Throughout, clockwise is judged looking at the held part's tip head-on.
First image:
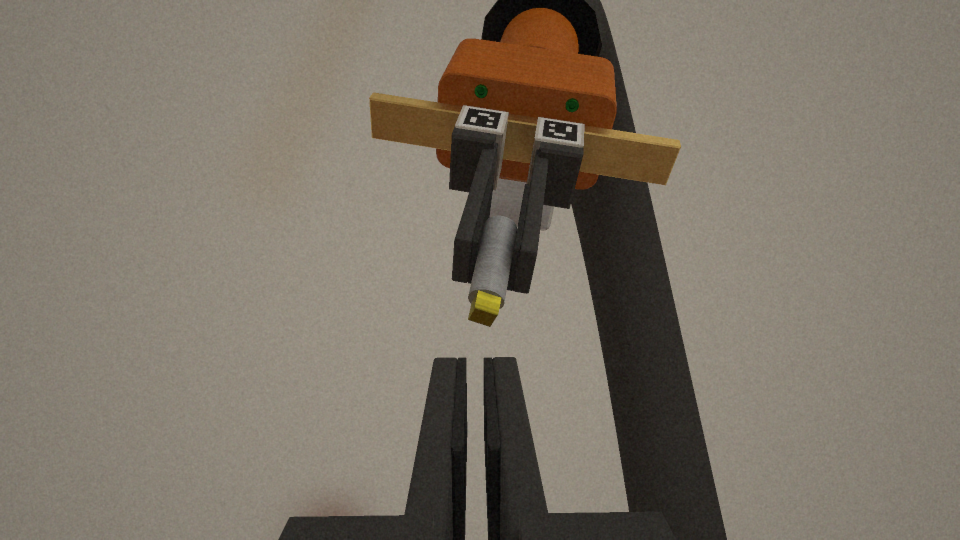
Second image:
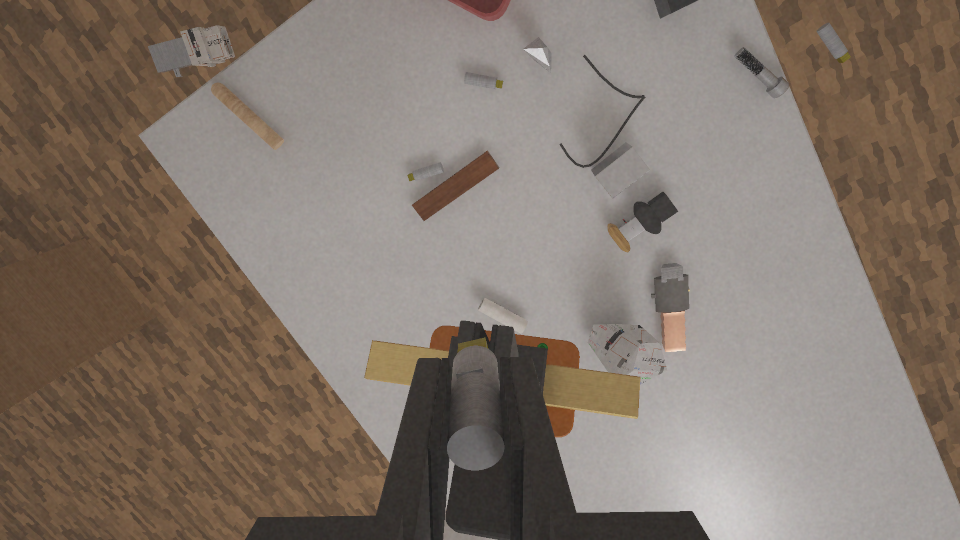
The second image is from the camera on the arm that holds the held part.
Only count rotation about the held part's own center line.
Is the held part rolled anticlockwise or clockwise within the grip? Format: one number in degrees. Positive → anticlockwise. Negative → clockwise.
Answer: -14
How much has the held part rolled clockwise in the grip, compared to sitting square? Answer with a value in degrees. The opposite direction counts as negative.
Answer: 14
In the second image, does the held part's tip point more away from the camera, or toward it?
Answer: away
